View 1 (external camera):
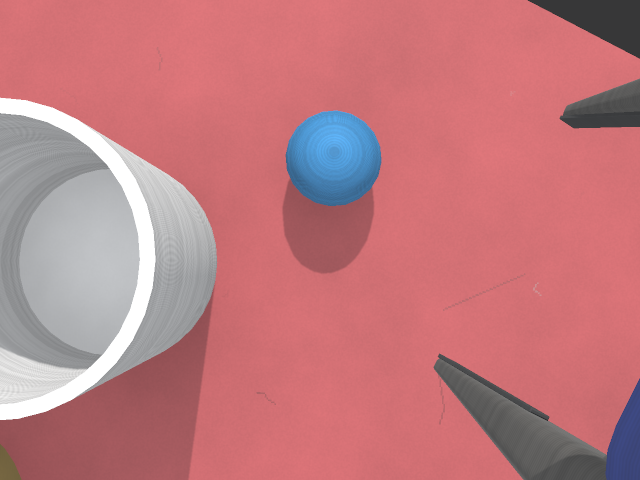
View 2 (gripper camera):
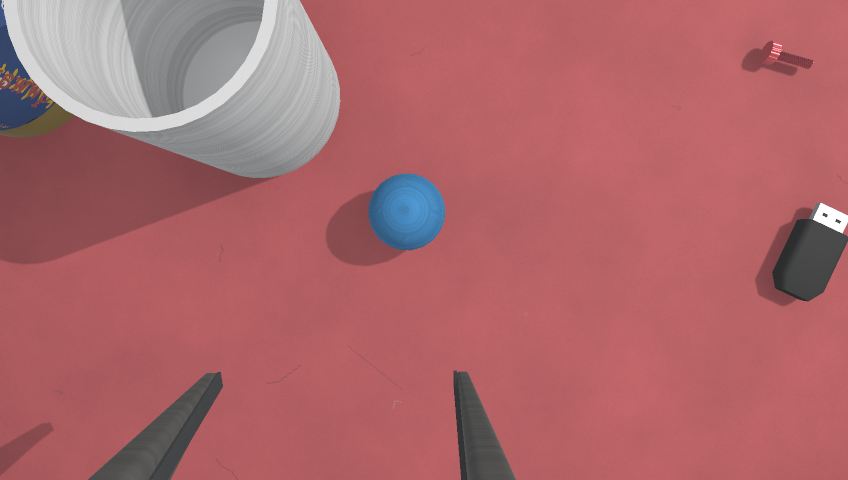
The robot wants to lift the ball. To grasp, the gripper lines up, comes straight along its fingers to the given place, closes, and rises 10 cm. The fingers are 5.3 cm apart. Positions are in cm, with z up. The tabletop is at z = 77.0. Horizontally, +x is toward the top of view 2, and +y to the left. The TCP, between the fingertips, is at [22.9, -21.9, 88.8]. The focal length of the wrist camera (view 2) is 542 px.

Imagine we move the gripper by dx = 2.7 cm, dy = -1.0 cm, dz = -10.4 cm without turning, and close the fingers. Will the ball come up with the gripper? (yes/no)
no
